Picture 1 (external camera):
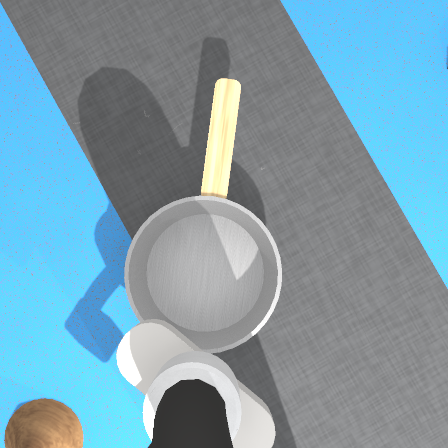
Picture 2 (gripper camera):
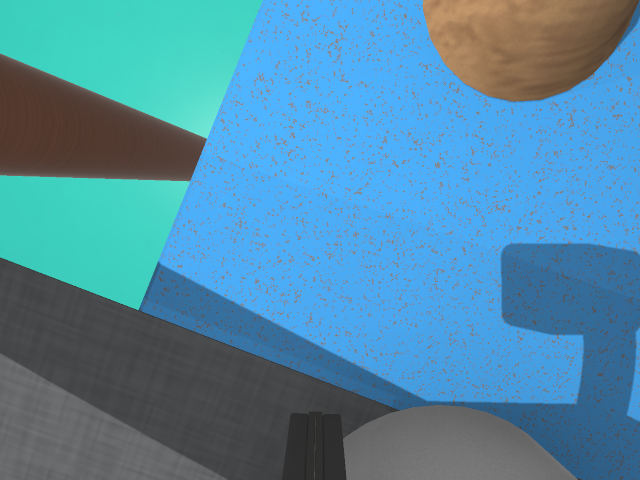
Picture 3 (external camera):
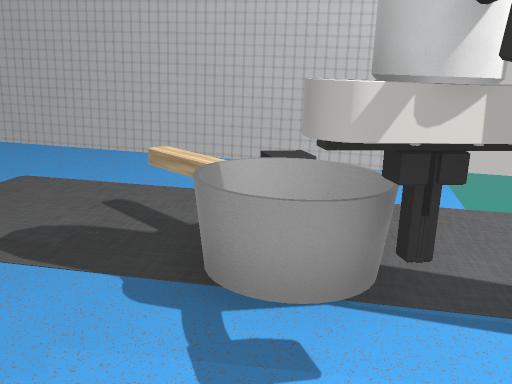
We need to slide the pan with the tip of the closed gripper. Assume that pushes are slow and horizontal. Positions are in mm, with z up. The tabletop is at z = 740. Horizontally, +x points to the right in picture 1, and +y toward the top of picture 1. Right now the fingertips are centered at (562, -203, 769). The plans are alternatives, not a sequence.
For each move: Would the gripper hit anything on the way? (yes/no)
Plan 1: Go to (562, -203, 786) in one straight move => no
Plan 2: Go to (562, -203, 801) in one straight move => no
